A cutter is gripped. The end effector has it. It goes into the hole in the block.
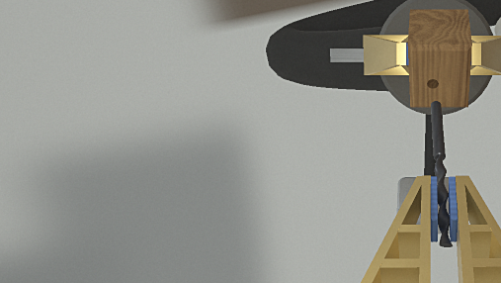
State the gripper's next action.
Tilt the cutter's tail end 2° to the left, pivoting on its leading end. Move the cutter 1.1 mm to the left and 5.7 mm away from the viewer. Then guide it straight in.
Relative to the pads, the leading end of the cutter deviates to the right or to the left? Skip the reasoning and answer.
left
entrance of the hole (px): (432, 84)
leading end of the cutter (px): (435, 104)
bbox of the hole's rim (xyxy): [427, 79, 438, 88]
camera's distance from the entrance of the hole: 19.7 cm
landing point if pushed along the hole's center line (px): (435, 72)
